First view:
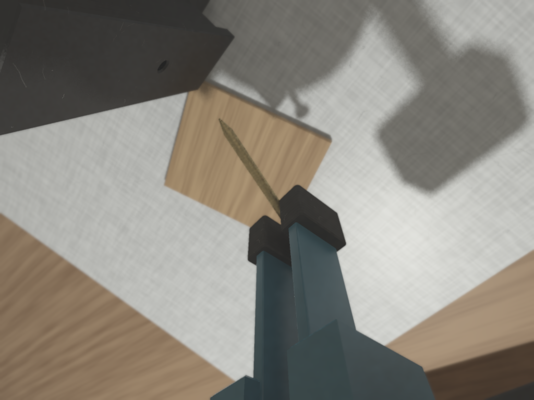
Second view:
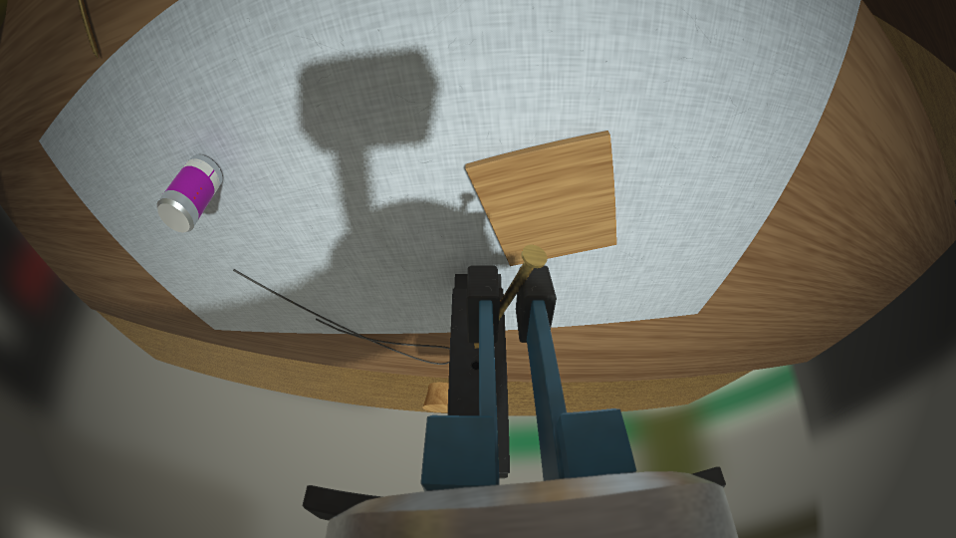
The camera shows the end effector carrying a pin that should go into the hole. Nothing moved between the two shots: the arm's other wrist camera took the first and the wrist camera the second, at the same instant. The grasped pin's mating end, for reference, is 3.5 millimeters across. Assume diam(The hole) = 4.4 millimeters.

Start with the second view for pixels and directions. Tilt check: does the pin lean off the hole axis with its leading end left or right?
Left

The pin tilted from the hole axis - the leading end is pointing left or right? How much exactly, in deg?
14 degrees left

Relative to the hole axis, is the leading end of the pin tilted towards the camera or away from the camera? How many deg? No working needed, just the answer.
1 degree away

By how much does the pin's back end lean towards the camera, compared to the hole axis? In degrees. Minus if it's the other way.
1
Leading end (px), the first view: [219, 118]
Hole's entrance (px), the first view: [163, 66]
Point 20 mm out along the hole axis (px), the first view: [209, 109]
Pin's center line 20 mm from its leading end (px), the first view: [252, 168]
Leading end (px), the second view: [475, 348]
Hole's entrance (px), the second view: [476, 365]
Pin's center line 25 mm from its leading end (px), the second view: [490, 325]
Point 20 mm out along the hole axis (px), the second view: [475, 350]
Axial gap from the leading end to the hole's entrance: 24.6 mm
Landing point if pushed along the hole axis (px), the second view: [475, 366]
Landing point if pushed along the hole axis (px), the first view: [162, 65]
